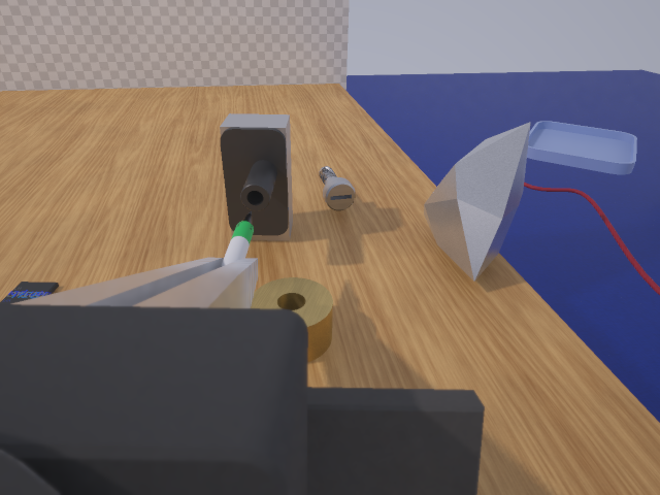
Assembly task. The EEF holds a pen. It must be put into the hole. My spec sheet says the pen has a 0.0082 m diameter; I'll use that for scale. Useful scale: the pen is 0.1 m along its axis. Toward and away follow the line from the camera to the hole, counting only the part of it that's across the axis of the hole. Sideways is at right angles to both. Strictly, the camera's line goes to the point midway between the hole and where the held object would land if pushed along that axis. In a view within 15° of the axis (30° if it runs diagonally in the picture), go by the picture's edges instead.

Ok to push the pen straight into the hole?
Yes. It's lined up and straight, so slide it straight in.
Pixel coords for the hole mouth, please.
[255, 198]
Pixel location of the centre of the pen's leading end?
[250, 211]
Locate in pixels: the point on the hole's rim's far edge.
[252, 205]
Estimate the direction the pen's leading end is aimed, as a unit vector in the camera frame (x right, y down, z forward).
[0.01, -0.52, 0.86]
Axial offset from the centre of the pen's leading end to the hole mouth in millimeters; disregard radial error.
15.8 mm
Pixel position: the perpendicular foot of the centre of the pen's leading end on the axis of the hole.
[250, 211]
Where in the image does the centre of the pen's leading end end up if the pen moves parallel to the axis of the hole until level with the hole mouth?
[255, 198]
